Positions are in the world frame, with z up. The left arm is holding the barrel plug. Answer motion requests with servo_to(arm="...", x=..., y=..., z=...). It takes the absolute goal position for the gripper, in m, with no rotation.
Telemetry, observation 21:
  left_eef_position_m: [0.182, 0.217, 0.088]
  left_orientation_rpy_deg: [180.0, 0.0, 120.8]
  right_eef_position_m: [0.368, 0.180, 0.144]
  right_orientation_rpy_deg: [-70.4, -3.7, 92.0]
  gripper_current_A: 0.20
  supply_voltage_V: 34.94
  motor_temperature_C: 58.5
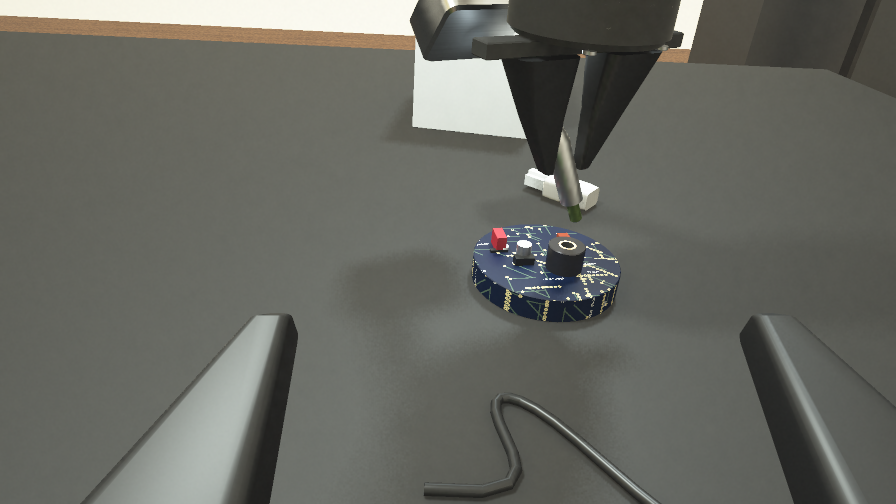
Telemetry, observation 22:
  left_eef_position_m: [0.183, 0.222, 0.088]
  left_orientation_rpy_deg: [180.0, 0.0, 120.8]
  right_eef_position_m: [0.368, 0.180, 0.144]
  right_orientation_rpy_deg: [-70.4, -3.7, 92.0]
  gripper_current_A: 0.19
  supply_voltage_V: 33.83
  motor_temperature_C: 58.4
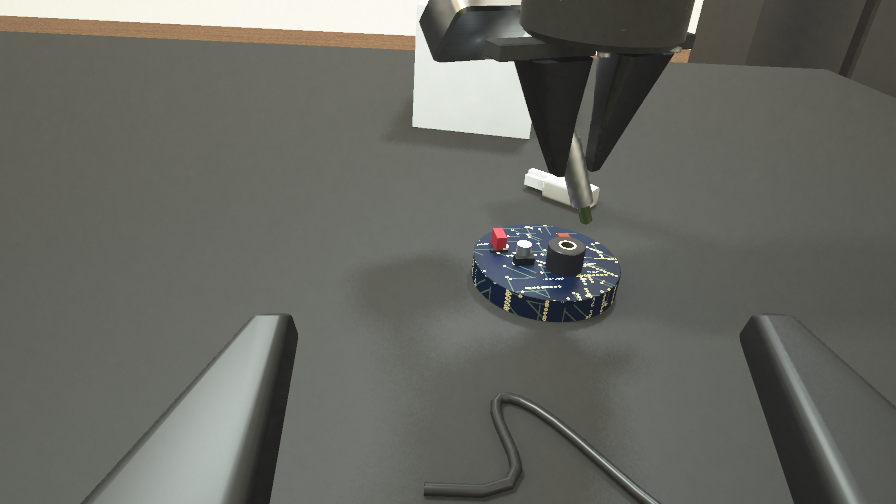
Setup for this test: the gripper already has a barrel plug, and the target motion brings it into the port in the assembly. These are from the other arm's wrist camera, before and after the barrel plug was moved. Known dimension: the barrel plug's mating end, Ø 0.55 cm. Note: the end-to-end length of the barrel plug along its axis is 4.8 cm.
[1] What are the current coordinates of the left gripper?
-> [0.183, 0.222, 0.088]
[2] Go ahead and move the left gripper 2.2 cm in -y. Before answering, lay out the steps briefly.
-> Now at [0.183, 0.222, 0.088]
Move by [0.000, -0.022, 0.000]
x: 0.183 + 0.000 = 0.183
y: 0.222 - 0.022 = 0.200
z: 0.088 + 0.000 = 0.088
So: servo_to(arm="left", x=0.183, y=0.200, z=0.088)
